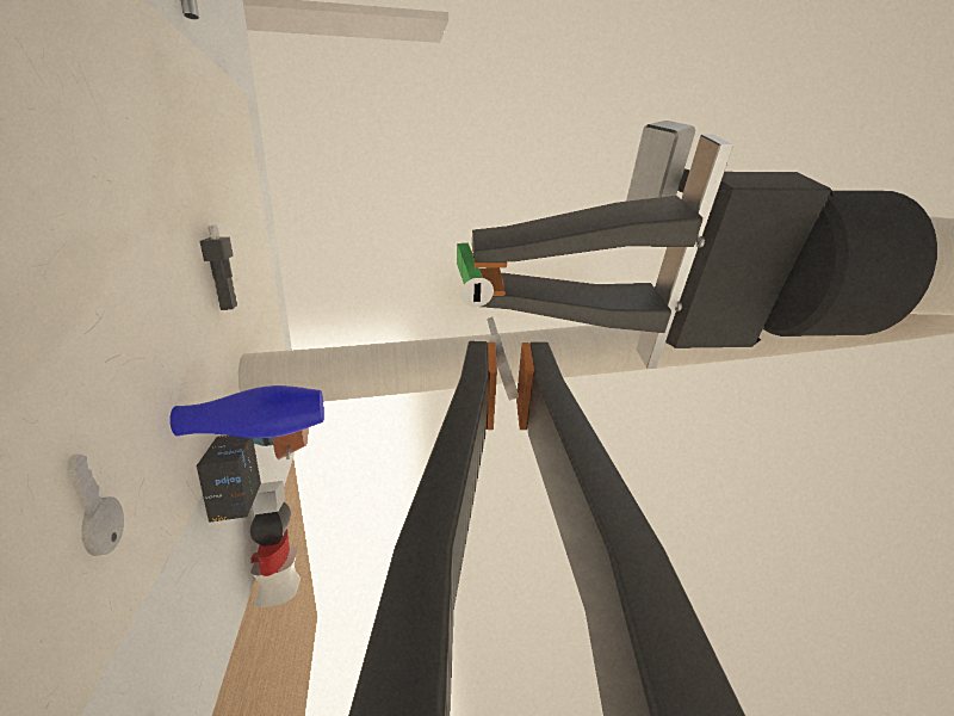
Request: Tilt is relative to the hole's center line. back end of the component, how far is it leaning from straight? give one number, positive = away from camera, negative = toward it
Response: -11°

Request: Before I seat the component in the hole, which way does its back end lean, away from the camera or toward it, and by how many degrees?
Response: Toward the camera, by 11 degrees.

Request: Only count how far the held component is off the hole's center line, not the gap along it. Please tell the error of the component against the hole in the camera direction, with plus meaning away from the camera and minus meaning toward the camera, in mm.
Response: -1.0 mm

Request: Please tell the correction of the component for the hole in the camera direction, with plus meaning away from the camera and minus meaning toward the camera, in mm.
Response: +1.0 mm

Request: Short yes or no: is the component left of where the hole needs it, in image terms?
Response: No

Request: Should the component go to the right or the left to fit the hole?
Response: It should go to the left.

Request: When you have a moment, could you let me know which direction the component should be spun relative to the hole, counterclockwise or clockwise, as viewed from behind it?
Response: Clockwise

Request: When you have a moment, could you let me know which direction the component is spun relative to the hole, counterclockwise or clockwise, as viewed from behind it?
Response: Counterclockwise

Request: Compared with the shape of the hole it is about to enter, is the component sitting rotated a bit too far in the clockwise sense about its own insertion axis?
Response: No

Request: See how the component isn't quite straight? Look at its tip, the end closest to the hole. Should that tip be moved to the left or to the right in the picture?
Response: Left

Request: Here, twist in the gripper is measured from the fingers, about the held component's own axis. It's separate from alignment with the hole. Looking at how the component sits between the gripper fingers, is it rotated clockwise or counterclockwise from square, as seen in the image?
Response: Counterclockwise
